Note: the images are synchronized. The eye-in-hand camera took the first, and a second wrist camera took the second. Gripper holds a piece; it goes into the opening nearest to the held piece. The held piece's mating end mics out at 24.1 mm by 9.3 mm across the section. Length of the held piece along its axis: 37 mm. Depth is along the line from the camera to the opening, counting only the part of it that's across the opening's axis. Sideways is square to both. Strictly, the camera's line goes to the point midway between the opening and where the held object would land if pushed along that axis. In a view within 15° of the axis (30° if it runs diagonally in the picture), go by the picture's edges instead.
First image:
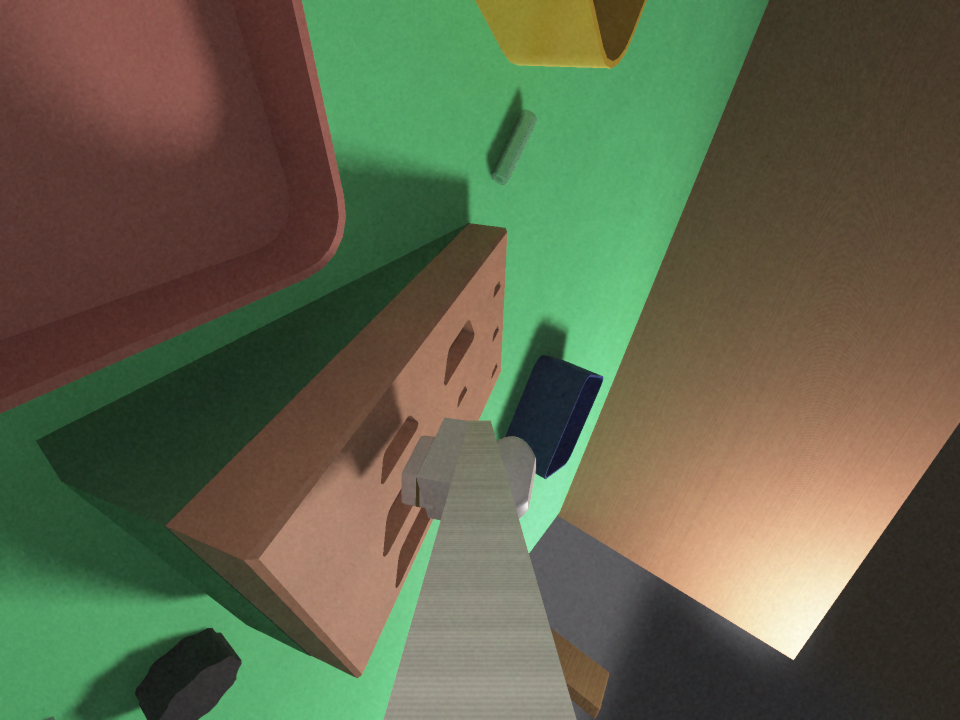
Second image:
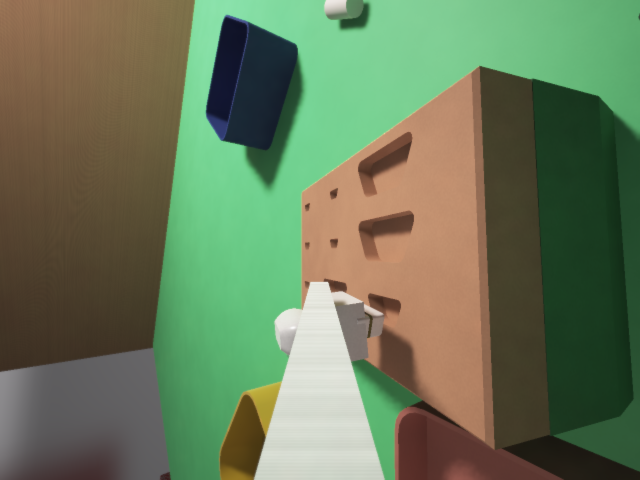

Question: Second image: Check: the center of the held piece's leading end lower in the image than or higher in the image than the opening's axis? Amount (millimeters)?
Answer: 2.9 mm lower
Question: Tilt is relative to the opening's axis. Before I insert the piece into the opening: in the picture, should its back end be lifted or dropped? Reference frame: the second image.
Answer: Lifted
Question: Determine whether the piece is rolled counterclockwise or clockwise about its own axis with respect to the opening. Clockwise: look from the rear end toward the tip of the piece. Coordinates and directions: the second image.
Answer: Clockwise
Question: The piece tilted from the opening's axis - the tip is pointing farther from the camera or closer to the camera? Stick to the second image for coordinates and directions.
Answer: Closer
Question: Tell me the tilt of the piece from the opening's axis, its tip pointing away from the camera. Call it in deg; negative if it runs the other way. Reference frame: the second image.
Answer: -6
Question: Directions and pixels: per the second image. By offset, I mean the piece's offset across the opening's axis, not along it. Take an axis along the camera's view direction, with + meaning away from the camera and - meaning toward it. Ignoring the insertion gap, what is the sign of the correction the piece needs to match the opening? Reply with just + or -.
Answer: +
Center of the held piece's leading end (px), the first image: [414, 462]
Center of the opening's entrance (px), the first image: [399, 443]
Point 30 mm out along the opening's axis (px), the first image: [483, 469]
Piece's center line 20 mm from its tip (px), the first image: [475, 473]
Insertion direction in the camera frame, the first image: [-0.94, -0.21, 0.25]
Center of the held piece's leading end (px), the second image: [371, 318]
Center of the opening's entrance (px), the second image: [383, 310]
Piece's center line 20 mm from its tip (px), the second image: [323, 326]
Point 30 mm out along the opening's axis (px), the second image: [316, 314]
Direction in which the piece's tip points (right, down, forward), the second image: [0.96, -0.09, 0.26]
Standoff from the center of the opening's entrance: 8.8 mm
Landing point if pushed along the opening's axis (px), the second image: [390, 316]
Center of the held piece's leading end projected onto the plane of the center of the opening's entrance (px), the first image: [389, 454]
